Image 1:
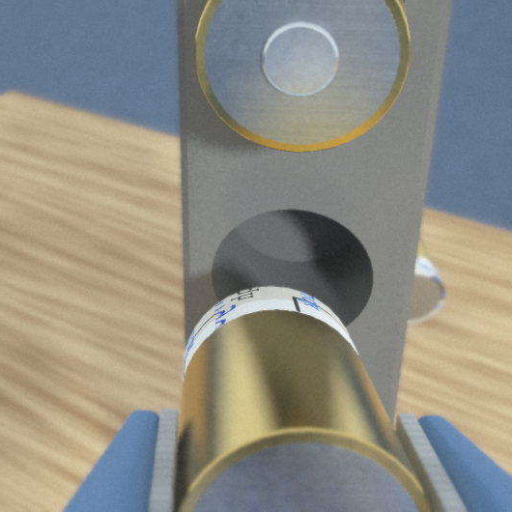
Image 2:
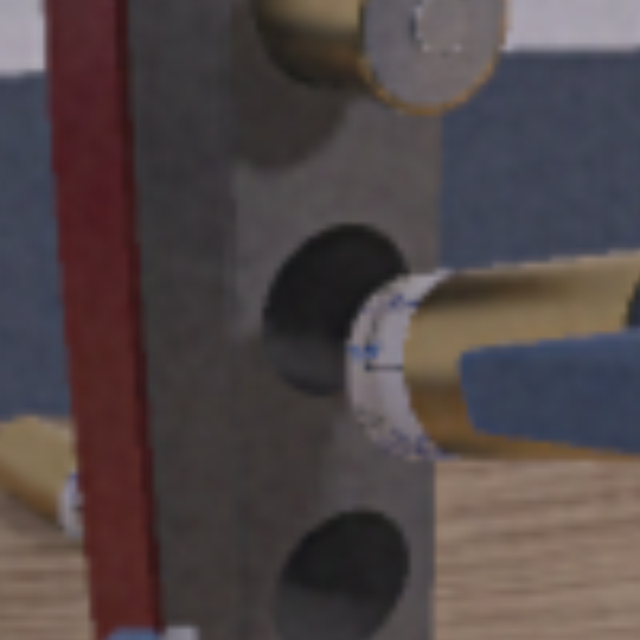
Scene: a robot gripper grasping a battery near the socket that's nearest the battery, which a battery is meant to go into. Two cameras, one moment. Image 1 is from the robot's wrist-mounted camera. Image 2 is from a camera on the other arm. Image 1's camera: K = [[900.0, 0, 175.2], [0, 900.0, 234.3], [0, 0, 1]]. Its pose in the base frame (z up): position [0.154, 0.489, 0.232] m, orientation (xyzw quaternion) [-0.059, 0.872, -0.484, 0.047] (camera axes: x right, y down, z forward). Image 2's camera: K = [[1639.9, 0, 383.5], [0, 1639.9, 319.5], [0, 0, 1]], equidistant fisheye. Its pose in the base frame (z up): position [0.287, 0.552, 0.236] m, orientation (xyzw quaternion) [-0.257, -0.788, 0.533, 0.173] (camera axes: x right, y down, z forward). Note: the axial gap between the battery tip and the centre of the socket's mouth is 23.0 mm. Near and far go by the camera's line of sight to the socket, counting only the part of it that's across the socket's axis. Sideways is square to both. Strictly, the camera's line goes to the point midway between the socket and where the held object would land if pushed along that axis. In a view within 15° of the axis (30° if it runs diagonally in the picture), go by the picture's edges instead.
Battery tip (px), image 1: (269, 368)
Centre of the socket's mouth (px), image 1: (291, 278)
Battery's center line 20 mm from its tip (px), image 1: (279, 424)
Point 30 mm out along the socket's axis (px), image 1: (282, 396)
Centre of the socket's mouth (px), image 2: (338, 310)
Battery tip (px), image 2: (417, 368)
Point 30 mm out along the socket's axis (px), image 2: (461, 374)
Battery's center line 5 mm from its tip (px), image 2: (441, 366)
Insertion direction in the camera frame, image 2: [-0.59, -0.30, 0.75]
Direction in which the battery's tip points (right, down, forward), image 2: [-0.64, 0.05, 0.76]
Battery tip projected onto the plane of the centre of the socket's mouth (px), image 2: (325, 319)
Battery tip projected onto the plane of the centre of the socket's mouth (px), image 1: (277, 281)

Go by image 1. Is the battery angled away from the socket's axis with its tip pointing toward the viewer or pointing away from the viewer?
Away

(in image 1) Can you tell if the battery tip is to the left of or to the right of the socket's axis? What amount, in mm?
Left, 2 mm

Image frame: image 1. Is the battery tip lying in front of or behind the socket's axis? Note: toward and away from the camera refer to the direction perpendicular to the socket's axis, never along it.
Behind

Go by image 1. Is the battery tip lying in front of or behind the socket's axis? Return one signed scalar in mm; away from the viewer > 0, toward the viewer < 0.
1
